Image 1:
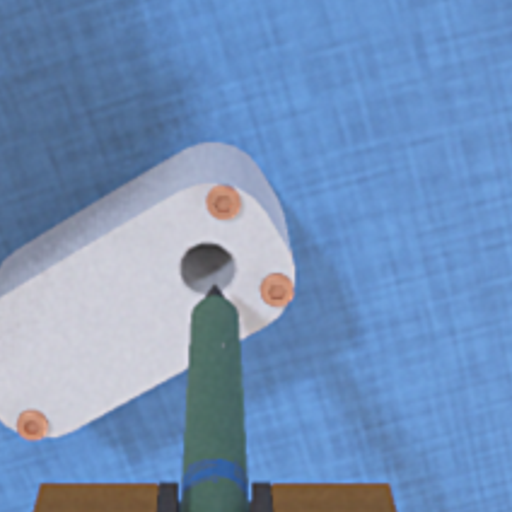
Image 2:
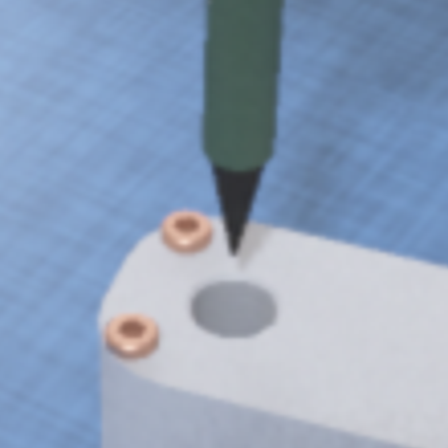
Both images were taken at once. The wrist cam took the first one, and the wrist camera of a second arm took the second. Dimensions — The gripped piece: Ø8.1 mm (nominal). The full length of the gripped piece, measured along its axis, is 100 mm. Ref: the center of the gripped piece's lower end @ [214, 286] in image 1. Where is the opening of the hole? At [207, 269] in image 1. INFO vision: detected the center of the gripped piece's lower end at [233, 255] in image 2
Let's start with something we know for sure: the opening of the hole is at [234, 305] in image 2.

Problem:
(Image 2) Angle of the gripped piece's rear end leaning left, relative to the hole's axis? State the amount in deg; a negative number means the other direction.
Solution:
-0.1
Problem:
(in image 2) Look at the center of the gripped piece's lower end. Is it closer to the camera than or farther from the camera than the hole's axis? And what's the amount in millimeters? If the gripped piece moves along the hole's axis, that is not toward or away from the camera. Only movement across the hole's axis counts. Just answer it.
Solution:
farther, 2 mm
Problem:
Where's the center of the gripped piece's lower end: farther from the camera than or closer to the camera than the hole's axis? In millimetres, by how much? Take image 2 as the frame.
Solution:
farther, 2 mm
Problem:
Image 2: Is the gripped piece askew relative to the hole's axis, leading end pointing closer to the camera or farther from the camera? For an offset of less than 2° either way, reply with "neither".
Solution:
neither
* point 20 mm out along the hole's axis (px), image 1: [206, 309]
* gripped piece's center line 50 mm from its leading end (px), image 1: [214, 415]
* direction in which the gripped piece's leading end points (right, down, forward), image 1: [0.00, -0.50, 0.86]
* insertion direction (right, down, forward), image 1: [0.00, -0.50, 0.87]
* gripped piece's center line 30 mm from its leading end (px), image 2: [243, 33]
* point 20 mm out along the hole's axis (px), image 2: [240, 169]
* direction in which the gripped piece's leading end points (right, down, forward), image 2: [-0.04, 0.68, 0.74]
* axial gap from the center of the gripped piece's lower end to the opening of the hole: 6 mm
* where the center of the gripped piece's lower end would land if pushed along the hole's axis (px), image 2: [231, 295]
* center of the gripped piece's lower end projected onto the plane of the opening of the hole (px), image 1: [215, 274]
